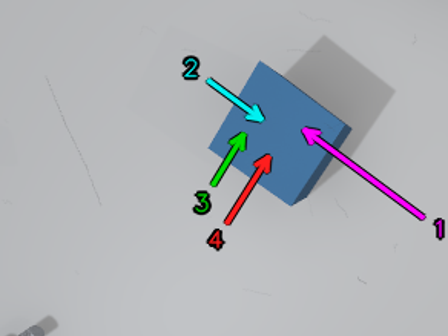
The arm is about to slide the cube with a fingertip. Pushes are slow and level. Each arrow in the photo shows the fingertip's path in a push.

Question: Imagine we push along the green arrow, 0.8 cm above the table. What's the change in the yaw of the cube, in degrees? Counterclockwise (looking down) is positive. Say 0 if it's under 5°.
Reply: -26
